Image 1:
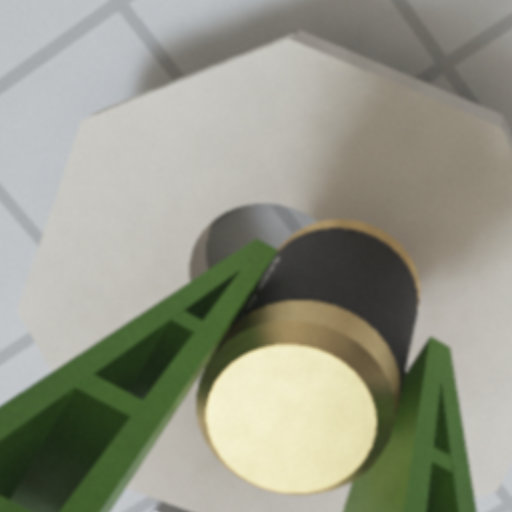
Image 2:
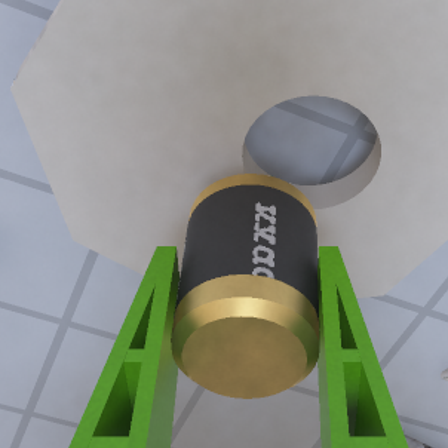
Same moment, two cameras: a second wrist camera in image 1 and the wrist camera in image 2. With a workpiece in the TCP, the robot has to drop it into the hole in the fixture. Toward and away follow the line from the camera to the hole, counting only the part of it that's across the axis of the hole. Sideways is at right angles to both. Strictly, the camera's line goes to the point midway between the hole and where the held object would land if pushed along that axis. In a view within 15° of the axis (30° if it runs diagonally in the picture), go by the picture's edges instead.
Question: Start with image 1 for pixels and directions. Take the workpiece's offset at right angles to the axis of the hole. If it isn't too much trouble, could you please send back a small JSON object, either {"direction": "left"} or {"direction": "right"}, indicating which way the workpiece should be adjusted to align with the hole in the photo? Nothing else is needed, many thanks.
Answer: {"direction": "left"}
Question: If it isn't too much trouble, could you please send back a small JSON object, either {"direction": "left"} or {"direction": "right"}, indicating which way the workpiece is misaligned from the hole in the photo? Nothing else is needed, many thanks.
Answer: {"direction": "right"}
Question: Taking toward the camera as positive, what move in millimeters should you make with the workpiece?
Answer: -8.6 mm
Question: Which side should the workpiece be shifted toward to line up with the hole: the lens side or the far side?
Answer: the far side
